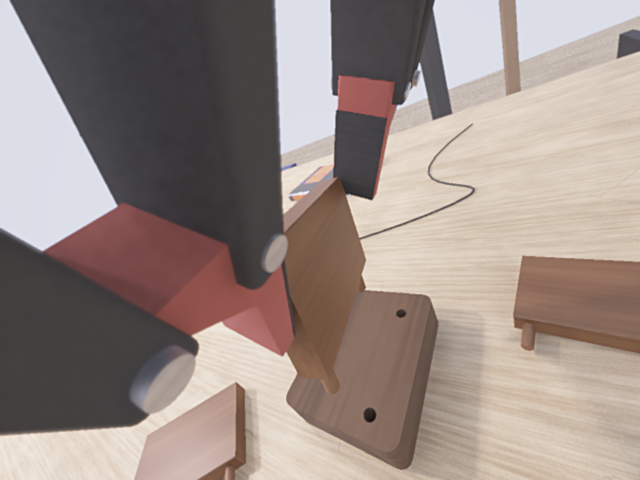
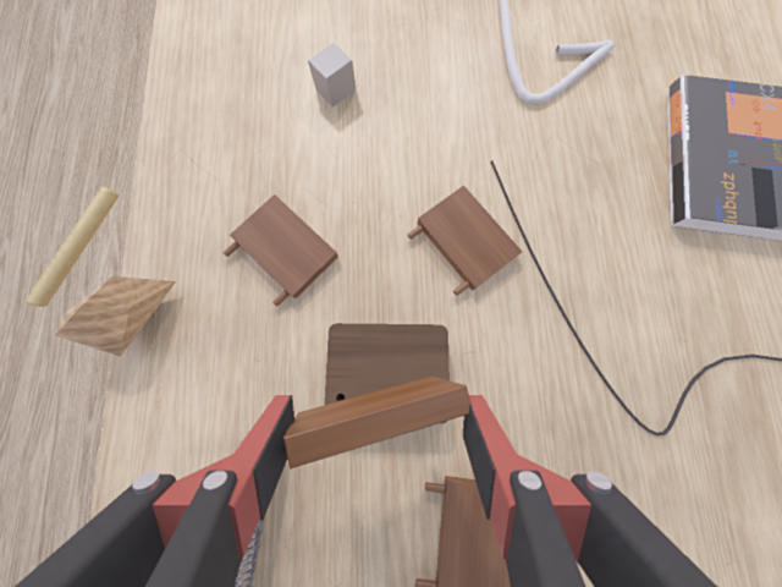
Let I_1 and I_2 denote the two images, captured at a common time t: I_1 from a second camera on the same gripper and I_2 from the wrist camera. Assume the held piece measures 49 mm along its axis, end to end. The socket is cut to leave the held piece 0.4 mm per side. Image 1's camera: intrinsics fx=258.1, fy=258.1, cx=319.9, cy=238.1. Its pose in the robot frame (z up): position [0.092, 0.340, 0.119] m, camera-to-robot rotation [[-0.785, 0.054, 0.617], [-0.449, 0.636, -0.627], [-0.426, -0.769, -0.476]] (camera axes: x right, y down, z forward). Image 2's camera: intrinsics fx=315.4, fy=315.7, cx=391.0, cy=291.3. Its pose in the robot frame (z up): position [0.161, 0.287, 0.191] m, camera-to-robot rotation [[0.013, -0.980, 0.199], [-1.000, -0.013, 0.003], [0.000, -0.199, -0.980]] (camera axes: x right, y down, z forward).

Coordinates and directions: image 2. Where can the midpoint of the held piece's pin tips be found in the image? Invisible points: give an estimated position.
(366, 400)

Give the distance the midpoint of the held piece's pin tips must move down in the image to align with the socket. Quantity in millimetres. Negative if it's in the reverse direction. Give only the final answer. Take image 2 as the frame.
3.0

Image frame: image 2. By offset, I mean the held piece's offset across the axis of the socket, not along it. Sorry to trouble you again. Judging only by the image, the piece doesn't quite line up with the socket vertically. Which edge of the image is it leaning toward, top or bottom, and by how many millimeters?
Top, 3.0 mm

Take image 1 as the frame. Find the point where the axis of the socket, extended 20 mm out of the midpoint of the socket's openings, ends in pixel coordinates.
(371, 328)

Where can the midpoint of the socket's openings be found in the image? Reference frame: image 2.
(383, 398)

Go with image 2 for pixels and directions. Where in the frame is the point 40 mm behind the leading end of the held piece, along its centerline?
(380, 418)

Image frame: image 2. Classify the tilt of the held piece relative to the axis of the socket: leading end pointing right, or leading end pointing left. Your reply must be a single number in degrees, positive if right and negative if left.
-11

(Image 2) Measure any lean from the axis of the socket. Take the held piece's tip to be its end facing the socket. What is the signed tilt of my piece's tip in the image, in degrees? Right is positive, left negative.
-11°

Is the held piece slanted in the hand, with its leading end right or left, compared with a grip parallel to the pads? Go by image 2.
Left

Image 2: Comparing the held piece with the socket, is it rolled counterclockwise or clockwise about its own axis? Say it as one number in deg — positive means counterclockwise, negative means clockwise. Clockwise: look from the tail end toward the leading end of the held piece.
14

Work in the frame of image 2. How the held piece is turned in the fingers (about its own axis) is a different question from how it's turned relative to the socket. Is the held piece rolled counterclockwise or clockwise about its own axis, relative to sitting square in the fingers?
Counterclockwise

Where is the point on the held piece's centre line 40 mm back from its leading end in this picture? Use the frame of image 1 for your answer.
(312, 230)

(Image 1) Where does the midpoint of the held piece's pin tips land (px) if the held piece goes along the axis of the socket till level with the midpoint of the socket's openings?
(376, 370)

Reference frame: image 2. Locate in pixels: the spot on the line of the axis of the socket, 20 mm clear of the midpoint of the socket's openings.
(382, 404)

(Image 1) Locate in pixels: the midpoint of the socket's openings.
(387, 357)

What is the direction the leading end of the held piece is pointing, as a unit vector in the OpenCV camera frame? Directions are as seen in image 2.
[-0.18, 0.18, 0.97]

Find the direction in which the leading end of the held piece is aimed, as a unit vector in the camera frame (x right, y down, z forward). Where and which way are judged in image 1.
[0.33, 0.87, 0.36]

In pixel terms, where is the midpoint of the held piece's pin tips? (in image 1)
(350, 329)

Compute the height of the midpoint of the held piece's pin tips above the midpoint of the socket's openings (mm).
28.4 mm

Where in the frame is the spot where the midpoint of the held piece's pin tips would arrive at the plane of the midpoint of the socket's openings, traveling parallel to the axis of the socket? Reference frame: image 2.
(371, 392)
